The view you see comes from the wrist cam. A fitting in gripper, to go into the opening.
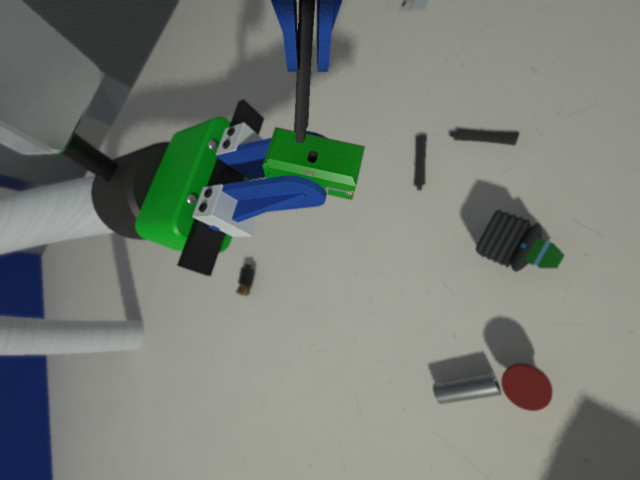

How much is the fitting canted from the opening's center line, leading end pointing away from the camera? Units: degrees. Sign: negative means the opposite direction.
-27
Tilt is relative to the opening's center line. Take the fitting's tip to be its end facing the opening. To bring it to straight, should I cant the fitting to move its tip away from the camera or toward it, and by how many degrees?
Tip away from the camera, 27°
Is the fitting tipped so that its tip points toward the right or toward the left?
Its tip points toward the left.
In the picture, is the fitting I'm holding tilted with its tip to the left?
Yes
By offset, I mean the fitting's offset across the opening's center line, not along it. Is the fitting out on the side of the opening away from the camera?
Yes
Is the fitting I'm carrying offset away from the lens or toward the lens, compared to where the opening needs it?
It's offset away from the lens.
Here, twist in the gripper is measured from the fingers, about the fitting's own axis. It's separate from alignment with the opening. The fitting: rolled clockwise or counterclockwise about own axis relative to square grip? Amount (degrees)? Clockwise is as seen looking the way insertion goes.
15° clockwise
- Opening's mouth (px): (312, 156)
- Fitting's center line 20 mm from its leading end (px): (303, 85)
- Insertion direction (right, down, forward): [-0.02, 0.29, 0.96]
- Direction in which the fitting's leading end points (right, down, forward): [-0.09, 0.70, 0.71]
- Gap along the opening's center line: 8.4 mm
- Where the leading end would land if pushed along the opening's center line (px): (301, 152)
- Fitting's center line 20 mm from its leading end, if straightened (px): (298, 103)
